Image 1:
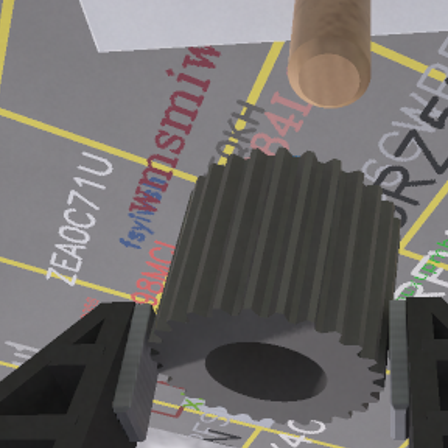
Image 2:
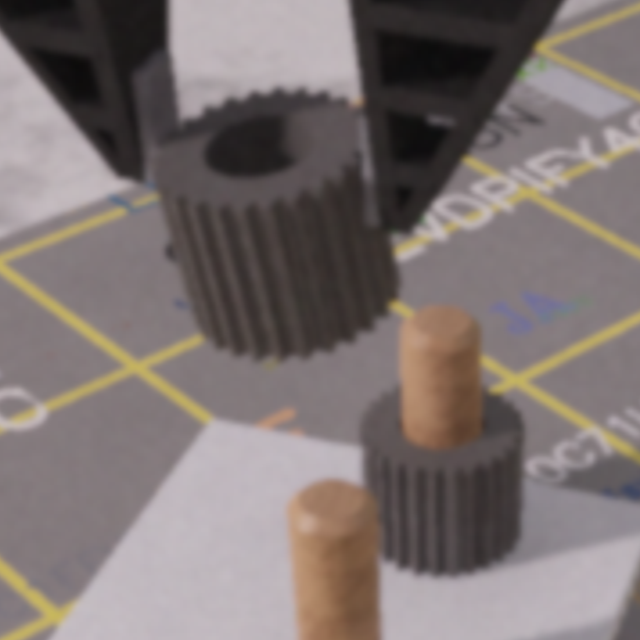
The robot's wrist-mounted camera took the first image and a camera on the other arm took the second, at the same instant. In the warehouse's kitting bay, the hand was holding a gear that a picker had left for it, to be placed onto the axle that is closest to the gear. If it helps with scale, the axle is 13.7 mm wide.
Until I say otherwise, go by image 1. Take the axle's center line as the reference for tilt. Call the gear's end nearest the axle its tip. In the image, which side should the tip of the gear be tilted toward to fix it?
Left
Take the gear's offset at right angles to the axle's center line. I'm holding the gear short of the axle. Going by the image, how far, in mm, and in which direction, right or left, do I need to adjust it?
3.6 mm, right
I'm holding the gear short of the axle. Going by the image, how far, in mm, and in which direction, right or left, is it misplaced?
3.6 mm, left
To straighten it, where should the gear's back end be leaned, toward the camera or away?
It should be leaned toward the camera.
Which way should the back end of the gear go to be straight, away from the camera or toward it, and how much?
Toward the camera, 7 degrees.
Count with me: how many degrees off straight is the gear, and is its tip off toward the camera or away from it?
7 degrees, toward the camera.
